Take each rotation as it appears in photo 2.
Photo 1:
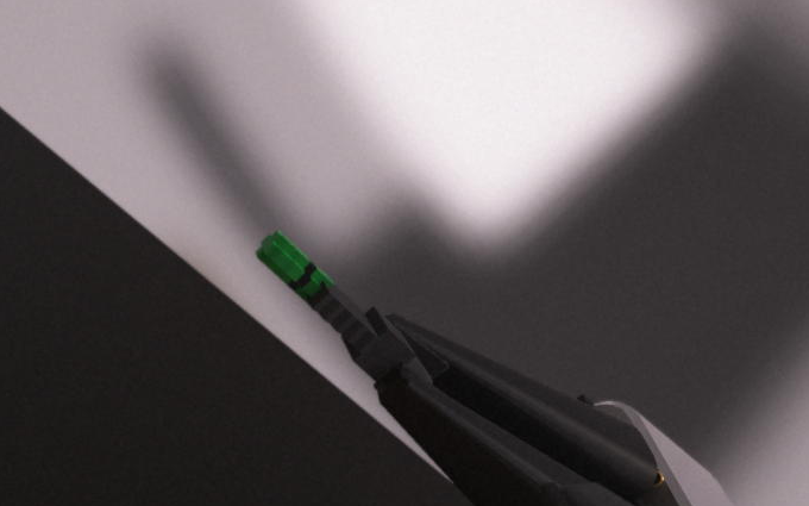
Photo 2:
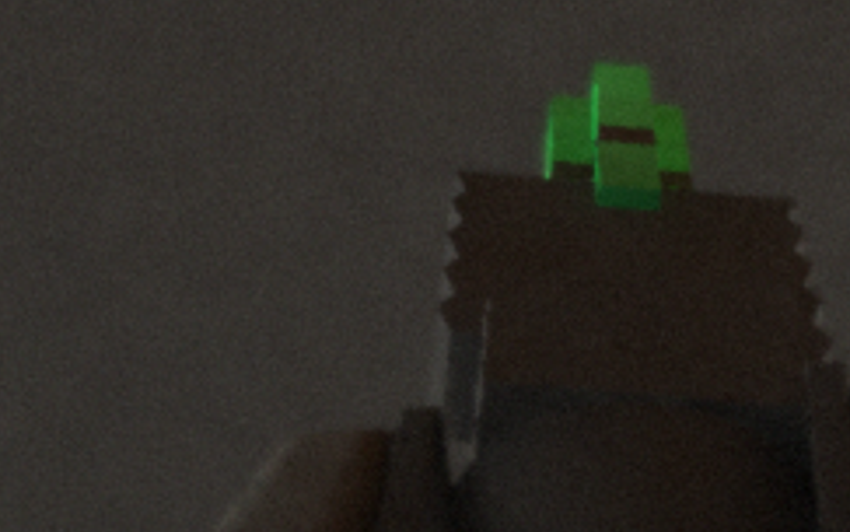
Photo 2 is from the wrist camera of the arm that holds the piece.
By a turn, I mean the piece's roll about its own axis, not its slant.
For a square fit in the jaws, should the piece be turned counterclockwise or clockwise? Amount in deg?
counterclockwise, 13°
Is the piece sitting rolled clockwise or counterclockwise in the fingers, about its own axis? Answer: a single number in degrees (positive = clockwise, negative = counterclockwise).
+13
